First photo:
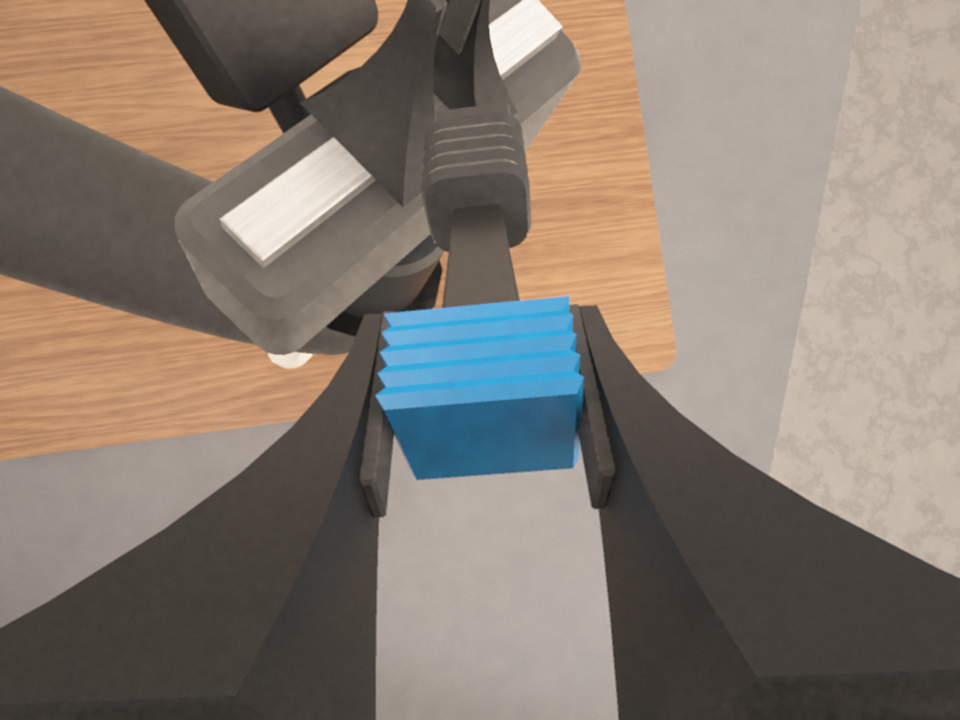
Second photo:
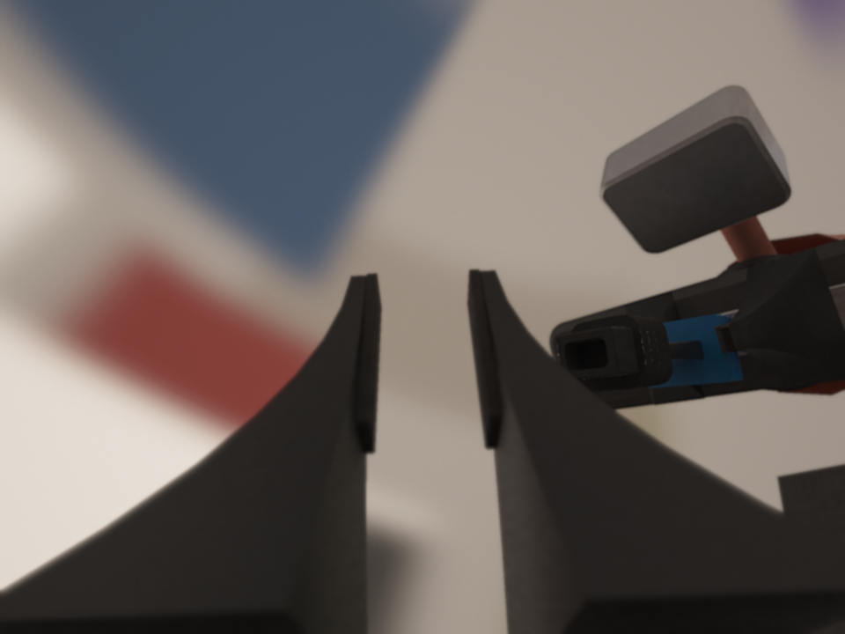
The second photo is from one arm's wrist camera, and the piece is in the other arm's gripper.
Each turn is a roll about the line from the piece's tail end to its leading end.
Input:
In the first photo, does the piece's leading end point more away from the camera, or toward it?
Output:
Away

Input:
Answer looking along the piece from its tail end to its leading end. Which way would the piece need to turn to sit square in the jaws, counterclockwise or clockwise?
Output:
Clockwise

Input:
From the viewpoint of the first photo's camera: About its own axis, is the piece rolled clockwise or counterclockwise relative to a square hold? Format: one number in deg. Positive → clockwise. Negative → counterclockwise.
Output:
-5
